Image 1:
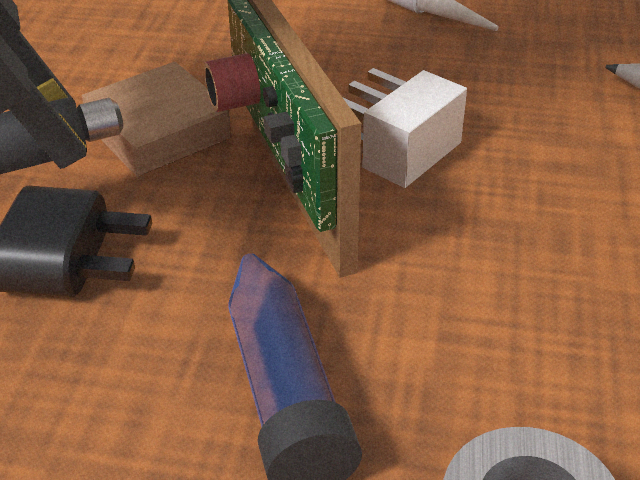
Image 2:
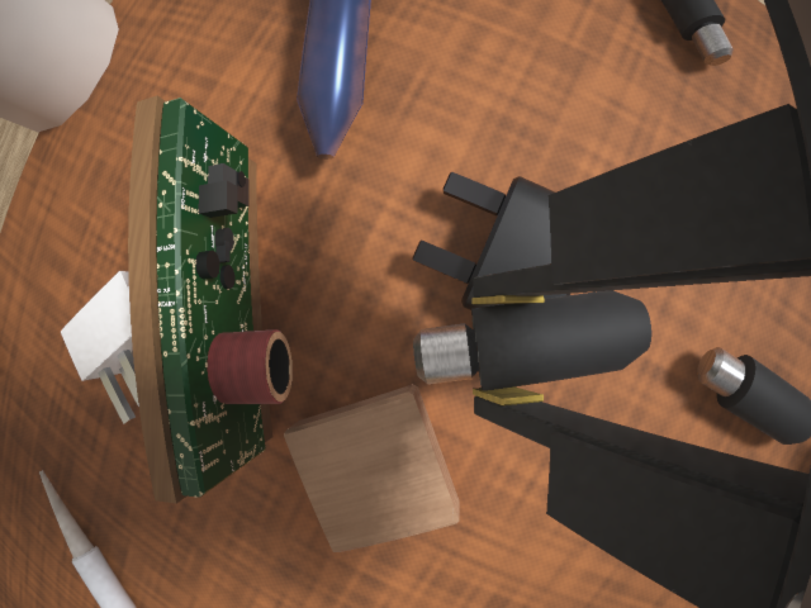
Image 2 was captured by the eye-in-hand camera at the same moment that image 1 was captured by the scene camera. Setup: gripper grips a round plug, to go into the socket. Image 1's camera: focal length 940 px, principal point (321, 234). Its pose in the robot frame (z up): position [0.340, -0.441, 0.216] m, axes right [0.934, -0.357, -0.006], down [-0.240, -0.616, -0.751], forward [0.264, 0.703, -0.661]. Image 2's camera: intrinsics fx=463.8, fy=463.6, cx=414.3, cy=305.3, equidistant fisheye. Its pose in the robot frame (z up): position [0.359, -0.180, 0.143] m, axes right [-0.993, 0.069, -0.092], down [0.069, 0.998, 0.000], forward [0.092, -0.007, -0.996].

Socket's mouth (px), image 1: (210, 87)
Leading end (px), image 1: (119, 114)
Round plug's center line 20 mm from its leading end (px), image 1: (60, 129)
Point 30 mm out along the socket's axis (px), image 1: (124, 104)
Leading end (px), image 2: (416, 357)
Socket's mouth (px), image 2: (279, 366)
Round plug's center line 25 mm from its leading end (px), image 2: (523, 343)
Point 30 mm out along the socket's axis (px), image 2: (404, 360)
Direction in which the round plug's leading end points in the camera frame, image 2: [-0.99, 0.13, 0.09]
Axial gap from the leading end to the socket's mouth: 3.23 cm
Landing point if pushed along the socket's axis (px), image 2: (284, 364)
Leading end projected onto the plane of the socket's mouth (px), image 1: (211, 95)
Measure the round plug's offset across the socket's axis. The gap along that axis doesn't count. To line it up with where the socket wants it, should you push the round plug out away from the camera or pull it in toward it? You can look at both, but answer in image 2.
Pull in
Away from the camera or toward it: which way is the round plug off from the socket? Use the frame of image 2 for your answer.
away
